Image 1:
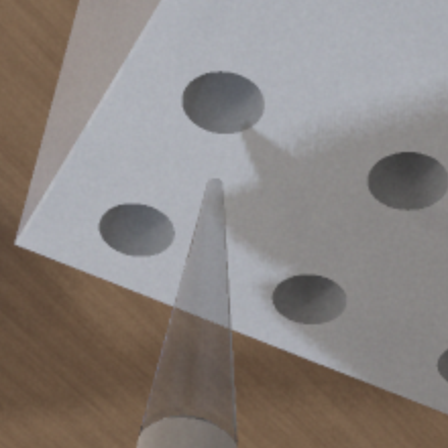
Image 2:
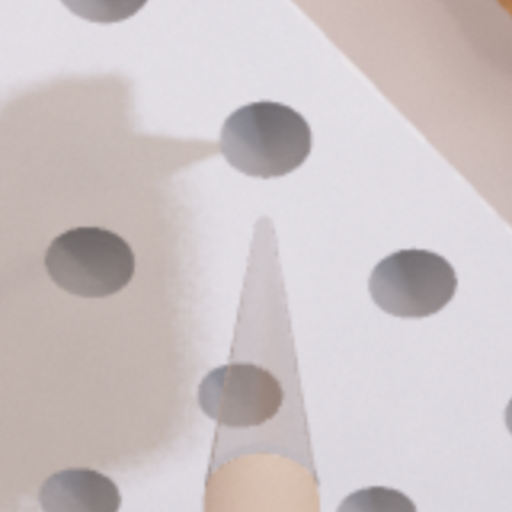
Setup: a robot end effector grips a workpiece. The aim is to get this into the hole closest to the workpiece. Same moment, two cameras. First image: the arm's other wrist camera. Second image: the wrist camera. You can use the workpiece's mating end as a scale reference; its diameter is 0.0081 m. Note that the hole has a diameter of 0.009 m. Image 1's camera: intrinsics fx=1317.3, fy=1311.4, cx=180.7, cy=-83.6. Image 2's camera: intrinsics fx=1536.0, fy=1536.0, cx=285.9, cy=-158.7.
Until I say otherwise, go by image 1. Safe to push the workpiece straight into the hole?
Yes. It's lined up and straight, so push it straight in.
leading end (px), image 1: [215, 183]
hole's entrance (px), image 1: [223, 103]
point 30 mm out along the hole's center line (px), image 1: [199, 326]
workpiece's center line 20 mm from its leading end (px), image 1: [198, 346]
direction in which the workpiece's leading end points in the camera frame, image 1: [0.10, -0.55, 0.83]
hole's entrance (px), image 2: [265, 140]
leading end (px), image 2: [264, 222]
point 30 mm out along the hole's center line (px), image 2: [262, 368]
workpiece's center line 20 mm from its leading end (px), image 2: [262, 389]
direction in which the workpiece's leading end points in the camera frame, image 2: [-0.01, -0.42, 0.91]
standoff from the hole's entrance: 12.2 mm
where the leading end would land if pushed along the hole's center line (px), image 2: [265, 140]
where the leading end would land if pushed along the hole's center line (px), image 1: [223, 103]
